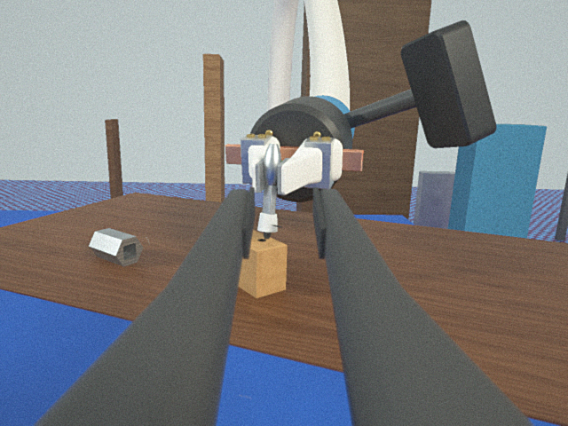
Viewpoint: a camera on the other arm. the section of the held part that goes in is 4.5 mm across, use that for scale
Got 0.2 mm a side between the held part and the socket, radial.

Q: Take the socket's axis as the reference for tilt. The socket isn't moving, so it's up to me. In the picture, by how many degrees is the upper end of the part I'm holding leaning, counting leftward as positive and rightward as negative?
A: -3.0°

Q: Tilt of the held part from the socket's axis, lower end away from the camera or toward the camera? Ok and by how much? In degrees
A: toward, 7.7°

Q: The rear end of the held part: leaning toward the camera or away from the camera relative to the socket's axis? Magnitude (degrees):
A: away, 7.7°

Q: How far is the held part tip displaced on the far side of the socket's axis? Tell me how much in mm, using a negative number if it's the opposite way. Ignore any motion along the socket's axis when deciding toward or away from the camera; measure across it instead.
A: -2
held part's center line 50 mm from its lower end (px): (272, 154)
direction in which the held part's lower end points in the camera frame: [-0.08, 0.99, 0.11]
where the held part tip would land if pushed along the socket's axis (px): (266, 241)
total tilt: 8.2°
